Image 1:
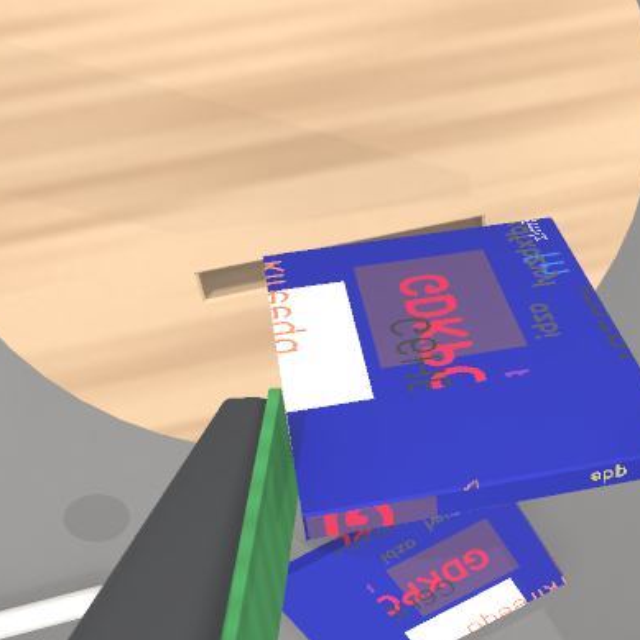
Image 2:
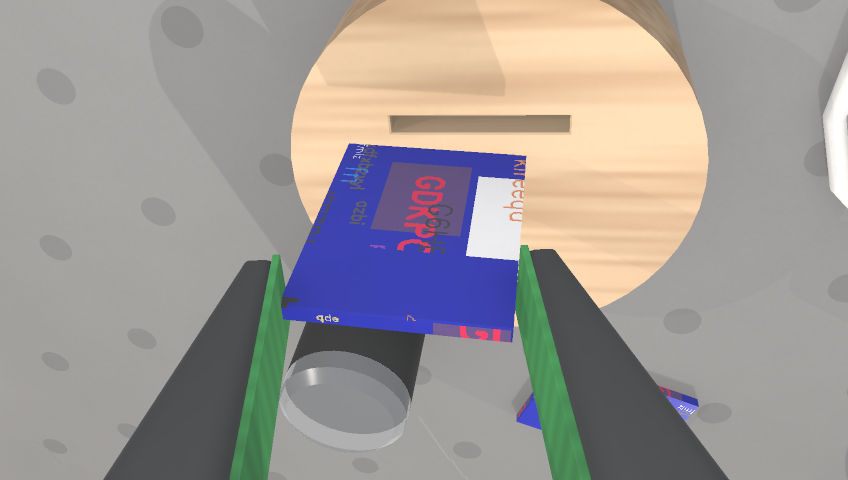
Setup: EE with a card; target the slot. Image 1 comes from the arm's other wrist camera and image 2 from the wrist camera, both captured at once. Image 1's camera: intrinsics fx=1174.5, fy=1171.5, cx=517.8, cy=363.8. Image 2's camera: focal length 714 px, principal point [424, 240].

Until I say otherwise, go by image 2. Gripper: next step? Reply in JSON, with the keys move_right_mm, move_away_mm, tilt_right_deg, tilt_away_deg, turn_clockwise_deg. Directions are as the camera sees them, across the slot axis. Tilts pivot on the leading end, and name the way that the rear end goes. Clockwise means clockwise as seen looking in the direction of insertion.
{"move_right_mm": 4.6, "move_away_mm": -3.5, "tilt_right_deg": 0, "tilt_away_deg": 0, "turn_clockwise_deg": -4}
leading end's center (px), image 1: [410, 246]
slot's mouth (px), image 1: [345, 258]
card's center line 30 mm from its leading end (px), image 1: [494, 473]
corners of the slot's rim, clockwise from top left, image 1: [197, 274], [482, 217], [485, 243], [205, 301]
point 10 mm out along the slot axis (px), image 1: [361, 319]
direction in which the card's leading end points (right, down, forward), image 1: [-0.25, -0.56, 0.79]
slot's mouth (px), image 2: [478, 124]
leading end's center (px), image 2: [436, 155]
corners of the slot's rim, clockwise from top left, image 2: [389, 116], [570, 116], [569, 133], [391, 133]
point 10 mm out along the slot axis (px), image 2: [470, 164]
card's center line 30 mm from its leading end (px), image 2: [397, 310]
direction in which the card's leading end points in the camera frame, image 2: [0.15, -0.63, 0.77]
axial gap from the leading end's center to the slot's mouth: 4.1 mm
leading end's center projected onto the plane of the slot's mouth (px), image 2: [440, 139]
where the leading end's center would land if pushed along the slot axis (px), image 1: [402, 223]
